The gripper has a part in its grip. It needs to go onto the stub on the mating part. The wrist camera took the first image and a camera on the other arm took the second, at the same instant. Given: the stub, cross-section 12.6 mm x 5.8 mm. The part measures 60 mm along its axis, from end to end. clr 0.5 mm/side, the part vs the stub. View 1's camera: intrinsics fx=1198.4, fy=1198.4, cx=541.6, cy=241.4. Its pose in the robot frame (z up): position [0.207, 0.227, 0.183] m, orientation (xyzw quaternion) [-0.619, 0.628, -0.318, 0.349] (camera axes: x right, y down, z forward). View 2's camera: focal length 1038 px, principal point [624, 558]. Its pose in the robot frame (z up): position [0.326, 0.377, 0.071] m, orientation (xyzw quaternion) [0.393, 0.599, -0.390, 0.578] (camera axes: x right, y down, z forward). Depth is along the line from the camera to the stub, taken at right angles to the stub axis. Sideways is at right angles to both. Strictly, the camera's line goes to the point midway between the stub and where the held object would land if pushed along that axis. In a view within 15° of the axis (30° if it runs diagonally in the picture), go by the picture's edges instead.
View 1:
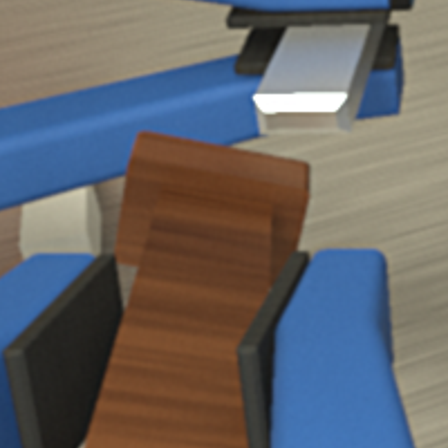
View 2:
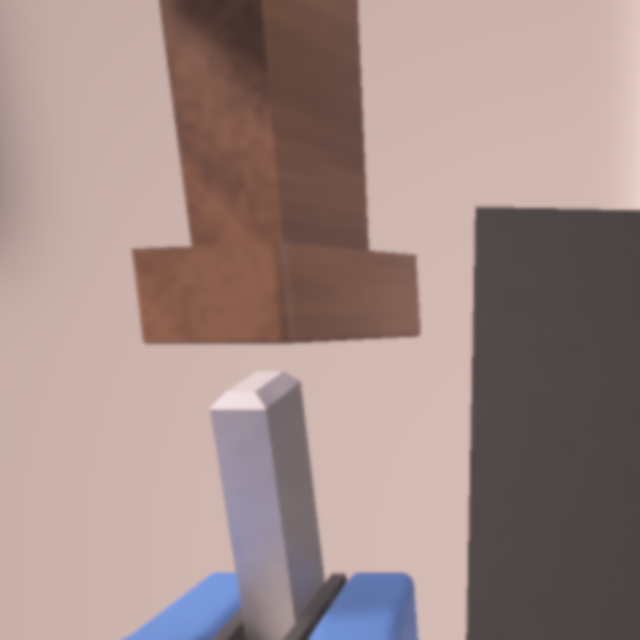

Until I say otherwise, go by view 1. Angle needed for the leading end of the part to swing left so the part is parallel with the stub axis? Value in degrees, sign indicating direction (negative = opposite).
-8
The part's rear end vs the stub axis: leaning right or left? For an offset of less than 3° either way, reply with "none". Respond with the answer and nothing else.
Right
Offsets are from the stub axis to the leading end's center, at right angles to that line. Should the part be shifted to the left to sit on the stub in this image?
No
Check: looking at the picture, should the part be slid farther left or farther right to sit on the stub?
Farther right
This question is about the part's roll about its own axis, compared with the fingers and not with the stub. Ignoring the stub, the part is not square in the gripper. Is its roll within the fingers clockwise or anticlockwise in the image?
Clockwise
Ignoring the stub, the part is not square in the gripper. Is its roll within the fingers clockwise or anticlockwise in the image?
Clockwise
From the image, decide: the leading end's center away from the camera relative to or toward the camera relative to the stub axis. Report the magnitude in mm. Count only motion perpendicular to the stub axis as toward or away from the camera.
12.6 mm away
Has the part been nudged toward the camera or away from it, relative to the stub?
Away from it
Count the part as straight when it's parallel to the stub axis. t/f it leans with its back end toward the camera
true
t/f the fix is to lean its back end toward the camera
false
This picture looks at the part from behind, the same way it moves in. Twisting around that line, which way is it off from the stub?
Clockwise.
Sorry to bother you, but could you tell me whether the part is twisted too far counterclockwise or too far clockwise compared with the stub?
Clockwise
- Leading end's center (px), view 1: [216, 196]
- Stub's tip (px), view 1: [301, 119]
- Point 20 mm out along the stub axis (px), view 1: [271, 192]
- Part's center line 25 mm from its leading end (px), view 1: [200, 298]
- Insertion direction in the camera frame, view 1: [0.01, -0.54, 0.84]
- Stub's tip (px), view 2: [255, 381]
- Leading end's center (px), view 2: [292, 340]
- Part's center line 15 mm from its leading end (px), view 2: [278, 174]
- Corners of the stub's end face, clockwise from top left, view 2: [226, 391], [257, 371], [282, 371], [254, 391]
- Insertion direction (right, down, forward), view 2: [0.00, 0.92, 0.39]
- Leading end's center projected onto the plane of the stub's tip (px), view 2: [300, 407]
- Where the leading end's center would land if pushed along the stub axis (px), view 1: [227, 173]
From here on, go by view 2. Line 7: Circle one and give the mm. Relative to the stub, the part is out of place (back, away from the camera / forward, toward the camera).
Forward, toward the camera, 13.4 mm
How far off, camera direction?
13.4 mm too close to the camera.
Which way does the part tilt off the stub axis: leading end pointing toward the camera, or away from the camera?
Toward
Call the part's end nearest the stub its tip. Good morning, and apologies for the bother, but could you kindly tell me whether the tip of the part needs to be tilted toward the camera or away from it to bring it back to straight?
Away
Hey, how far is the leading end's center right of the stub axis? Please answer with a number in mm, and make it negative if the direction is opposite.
4.1
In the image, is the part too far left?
No
